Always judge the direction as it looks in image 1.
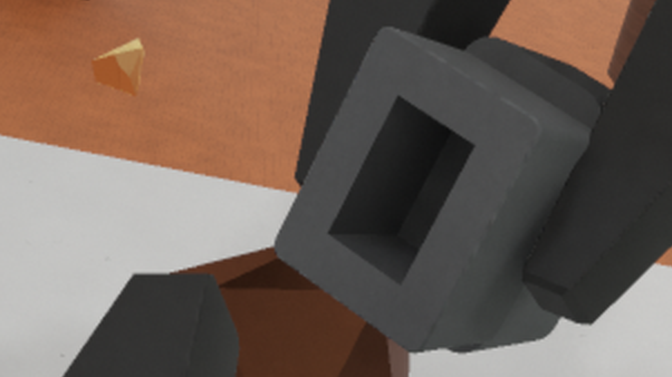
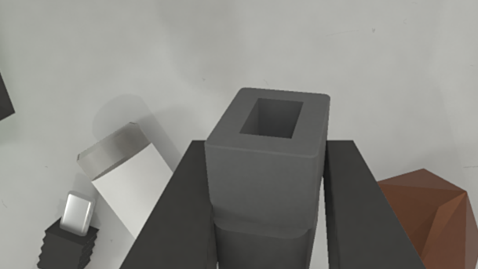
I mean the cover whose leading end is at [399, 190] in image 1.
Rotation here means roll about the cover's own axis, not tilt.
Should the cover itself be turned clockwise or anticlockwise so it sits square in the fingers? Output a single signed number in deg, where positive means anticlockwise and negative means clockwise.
11.6

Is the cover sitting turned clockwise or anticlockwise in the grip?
Clockwise
